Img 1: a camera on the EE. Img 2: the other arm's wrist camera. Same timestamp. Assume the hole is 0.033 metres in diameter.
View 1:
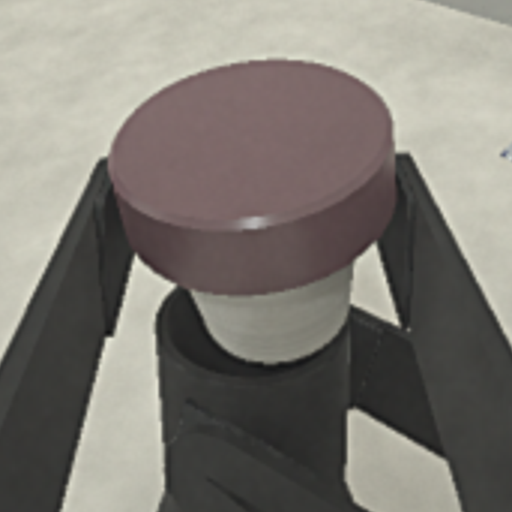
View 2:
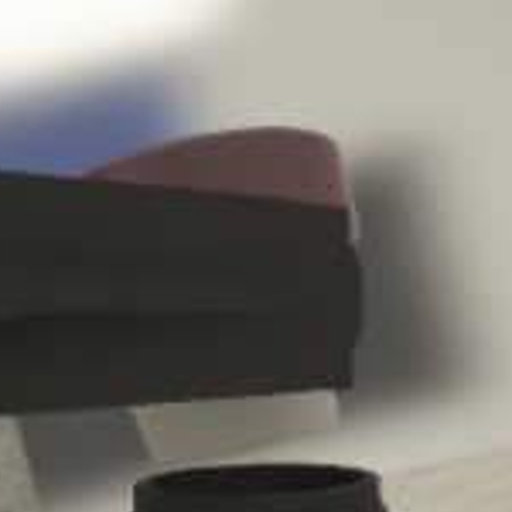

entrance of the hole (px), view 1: x=252, y=314
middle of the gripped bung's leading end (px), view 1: x=277, y=300
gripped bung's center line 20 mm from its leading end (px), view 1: x=263, y=216
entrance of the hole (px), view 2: x=256, y=477
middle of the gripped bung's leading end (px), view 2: x=247, y=444
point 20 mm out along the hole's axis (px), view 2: x=252, y=345
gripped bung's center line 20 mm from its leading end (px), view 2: x=214, y=310
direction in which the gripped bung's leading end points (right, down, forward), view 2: [0.24, 0.97, 0.01]
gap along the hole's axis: 5.6 mm
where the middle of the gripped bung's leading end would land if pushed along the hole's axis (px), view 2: x=248, y=483
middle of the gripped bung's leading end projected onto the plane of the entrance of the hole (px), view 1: x=277, y=326
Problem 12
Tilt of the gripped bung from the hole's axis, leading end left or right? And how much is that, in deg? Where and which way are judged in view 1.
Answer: 7° right
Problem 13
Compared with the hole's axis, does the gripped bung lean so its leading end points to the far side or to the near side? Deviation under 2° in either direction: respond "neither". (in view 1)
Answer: far side
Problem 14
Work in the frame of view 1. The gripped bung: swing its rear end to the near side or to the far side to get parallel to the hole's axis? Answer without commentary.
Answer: far side
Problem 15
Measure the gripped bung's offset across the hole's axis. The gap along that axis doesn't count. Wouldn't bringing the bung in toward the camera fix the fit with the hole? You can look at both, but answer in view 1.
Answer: No
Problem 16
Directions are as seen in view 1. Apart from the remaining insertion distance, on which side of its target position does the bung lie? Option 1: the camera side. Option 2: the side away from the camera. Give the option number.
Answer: 1
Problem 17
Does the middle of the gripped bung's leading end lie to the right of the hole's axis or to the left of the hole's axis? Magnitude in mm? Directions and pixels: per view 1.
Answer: 4.6 mm right
